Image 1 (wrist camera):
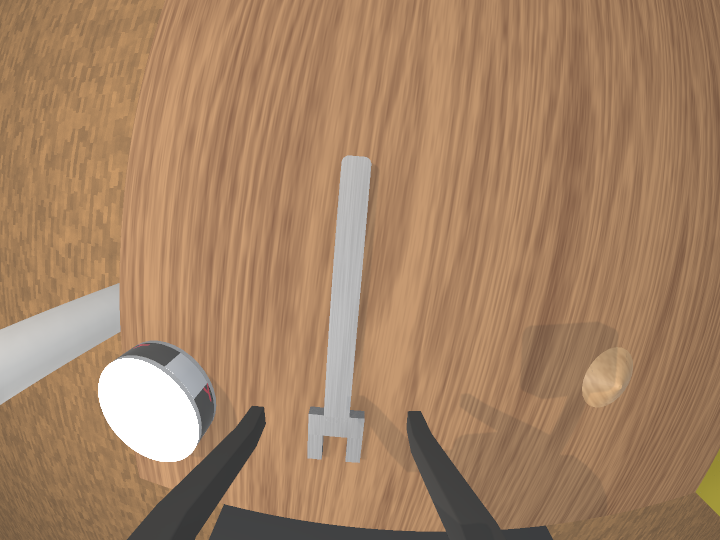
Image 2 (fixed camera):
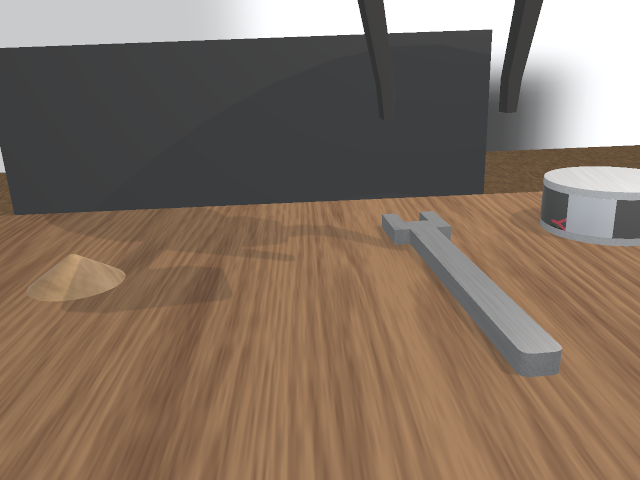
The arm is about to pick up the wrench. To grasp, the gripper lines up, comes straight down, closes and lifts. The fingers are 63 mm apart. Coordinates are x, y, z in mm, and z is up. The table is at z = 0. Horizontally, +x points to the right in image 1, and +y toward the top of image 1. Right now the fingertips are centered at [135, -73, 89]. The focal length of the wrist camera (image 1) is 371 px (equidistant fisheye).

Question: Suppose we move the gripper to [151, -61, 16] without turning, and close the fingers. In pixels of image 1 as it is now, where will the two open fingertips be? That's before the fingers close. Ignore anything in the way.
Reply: [316, 336] and [419, 337]

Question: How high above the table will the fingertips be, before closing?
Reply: 16 mm

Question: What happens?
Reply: The fingers miss it, and close on air.
